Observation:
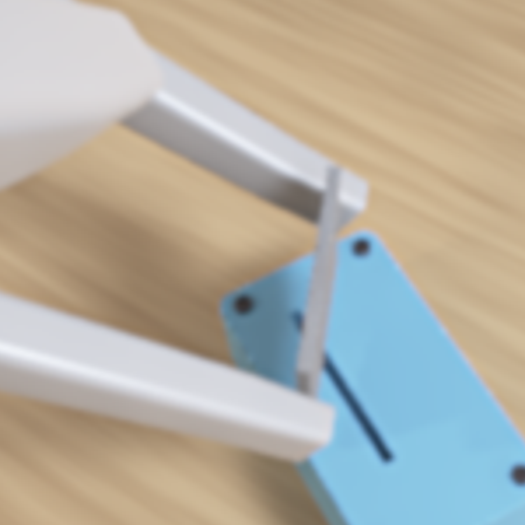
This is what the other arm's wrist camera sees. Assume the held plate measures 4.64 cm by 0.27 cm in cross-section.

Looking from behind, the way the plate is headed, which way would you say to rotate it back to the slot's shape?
Counterclockwise.
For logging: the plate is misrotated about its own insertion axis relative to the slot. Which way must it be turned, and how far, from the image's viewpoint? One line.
counterclockwise 36 degrees
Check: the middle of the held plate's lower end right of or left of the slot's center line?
left
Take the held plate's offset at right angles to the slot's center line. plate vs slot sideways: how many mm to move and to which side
4.3 mm, right
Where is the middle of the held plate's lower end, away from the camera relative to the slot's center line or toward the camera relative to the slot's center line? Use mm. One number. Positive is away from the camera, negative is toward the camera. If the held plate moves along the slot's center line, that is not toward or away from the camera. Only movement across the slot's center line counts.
3.1
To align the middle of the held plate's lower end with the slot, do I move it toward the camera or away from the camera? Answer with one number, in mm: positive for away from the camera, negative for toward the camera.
-3.1
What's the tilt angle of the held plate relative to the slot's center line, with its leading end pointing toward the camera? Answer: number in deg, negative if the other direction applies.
-7
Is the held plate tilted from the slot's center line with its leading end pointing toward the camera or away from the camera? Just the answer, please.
away
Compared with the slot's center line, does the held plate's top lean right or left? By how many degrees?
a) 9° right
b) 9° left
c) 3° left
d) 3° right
d
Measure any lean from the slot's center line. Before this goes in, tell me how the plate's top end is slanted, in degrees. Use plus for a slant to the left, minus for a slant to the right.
-3°
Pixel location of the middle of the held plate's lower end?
x=318, y=356
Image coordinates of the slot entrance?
x=339, y=383
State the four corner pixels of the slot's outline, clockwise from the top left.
x=288, y=313, x=299, y=308, x=396, y=458, x=384, y=464
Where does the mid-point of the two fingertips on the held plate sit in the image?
x=334, y=314
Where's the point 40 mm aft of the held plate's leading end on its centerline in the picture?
x=319, y=275
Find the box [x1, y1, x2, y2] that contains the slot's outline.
[288, 308, 396, 464]
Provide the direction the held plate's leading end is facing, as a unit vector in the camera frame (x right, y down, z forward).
[-0.05, 0.46, 0.89]
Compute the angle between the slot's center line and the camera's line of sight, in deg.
29°
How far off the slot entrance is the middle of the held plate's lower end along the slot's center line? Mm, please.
8.5 mm
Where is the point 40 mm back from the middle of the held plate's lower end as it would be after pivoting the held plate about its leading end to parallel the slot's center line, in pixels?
x=304, y=255
